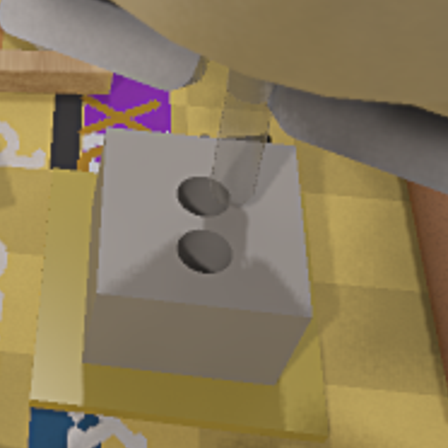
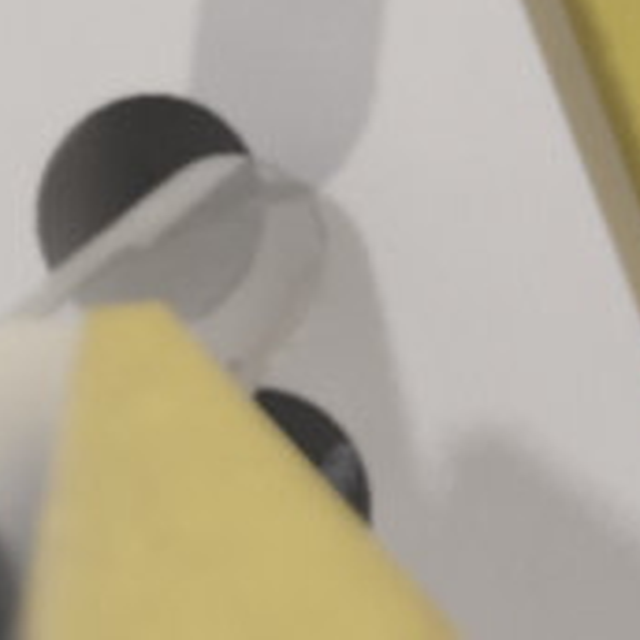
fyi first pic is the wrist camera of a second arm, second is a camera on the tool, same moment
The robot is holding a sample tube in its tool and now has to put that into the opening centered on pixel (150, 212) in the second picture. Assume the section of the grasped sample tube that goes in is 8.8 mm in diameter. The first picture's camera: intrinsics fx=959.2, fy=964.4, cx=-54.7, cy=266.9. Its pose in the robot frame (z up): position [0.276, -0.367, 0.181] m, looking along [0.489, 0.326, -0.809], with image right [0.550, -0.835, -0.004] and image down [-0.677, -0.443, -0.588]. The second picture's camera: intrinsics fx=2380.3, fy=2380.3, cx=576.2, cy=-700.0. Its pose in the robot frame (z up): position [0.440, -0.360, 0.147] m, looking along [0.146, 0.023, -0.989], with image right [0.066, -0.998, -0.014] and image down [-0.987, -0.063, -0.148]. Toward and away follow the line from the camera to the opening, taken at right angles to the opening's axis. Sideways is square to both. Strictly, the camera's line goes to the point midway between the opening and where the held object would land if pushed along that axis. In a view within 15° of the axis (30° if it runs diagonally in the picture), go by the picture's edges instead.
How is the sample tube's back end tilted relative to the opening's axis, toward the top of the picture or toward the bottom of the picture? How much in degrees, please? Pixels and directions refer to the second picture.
0.6° down
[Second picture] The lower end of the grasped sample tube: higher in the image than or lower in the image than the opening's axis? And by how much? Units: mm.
1 mm lower
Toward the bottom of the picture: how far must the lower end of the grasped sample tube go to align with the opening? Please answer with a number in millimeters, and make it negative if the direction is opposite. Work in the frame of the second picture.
-1
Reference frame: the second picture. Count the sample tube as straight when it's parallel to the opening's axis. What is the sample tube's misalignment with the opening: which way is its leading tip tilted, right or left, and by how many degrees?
Right, 5.8 degrees
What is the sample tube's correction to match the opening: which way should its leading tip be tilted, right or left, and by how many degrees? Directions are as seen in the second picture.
Left, 5.8 degrees
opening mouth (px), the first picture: (203, 196)
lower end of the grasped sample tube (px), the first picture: (231, 190)
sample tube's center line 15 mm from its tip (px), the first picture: (242, 136)
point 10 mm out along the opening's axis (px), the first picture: (214, 163)
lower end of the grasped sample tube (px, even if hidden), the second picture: (237, 252)
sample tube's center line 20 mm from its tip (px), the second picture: (99, 391)
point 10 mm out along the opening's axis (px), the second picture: (105, 265)
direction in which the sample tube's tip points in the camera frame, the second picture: [0.11, 0.14, 0.98]
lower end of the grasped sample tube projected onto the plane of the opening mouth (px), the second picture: (254, 225)
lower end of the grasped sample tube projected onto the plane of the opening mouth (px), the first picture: (225, 207)
